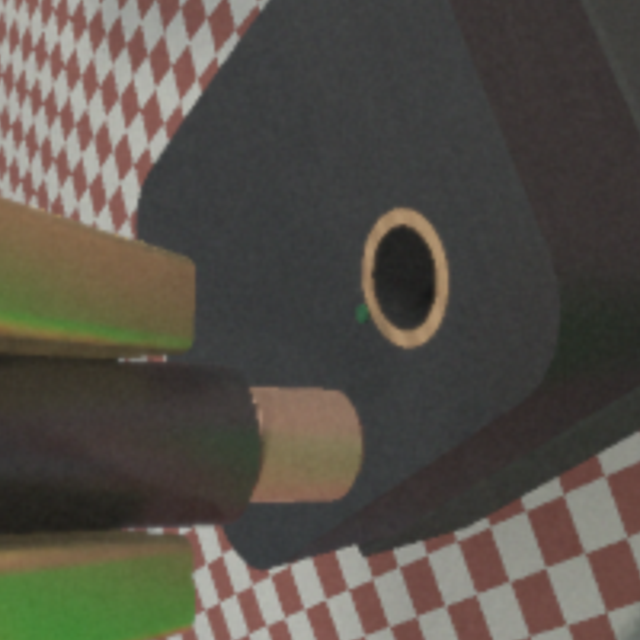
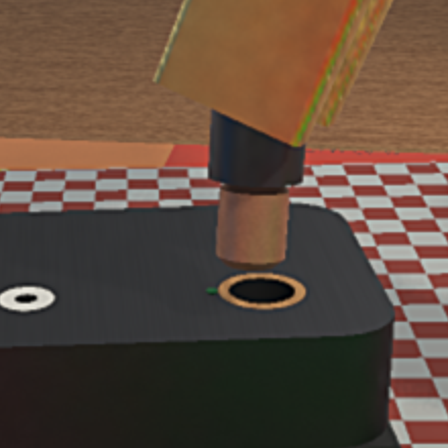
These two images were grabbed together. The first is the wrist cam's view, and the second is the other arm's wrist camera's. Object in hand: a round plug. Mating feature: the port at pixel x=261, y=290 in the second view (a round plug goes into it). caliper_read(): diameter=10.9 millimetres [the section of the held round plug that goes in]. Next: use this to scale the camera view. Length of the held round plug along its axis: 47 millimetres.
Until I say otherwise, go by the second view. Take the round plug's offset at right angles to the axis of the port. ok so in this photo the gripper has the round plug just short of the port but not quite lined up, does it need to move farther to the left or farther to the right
farther to the right

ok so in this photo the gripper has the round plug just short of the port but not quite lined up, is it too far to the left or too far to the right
too far to the left

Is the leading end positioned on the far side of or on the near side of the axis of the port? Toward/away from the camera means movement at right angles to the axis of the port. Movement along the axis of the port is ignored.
near side

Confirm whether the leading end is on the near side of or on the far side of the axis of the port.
near side

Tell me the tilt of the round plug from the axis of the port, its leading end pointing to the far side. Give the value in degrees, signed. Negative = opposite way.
-10

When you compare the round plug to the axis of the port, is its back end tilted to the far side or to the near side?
far side

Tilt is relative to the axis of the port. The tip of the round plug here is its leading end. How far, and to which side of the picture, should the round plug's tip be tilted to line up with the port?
2° to the right

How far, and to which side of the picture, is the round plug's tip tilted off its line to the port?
2° to the left
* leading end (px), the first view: (343, 445)
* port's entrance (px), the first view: (403, 278)
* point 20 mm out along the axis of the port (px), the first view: (241, 294)
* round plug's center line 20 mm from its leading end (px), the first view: (163, 444)
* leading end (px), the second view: (249, 265)
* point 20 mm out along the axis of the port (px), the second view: (264, 181)
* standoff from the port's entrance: 11.5 mm
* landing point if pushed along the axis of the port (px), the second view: (248, 330)
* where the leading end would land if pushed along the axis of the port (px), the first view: (431, 426)

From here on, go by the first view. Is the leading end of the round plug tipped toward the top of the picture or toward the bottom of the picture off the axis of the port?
down
